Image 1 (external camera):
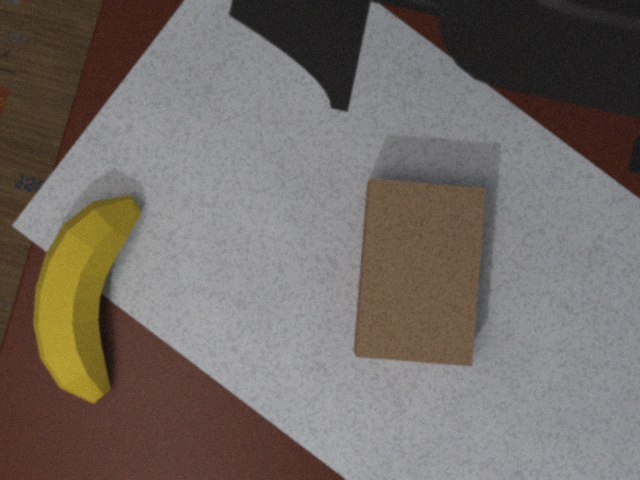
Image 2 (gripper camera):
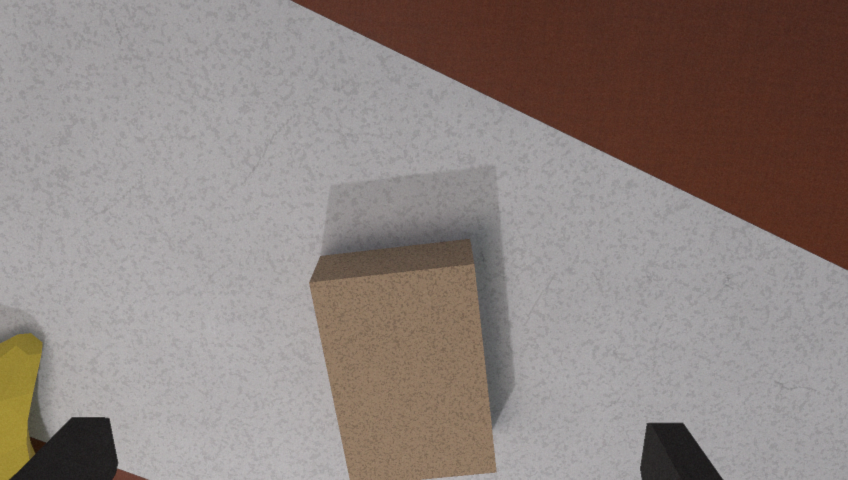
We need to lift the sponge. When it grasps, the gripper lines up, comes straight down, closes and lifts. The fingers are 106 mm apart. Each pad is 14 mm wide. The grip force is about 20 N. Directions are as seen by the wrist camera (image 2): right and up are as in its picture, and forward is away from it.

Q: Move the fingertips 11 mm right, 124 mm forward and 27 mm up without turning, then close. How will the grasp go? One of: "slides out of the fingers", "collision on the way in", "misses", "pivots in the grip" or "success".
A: success

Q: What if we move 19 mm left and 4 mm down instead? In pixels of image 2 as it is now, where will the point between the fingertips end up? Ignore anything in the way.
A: (281, 463)

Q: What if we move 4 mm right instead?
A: (396, 443)

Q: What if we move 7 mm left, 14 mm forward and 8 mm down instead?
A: (351, 462)
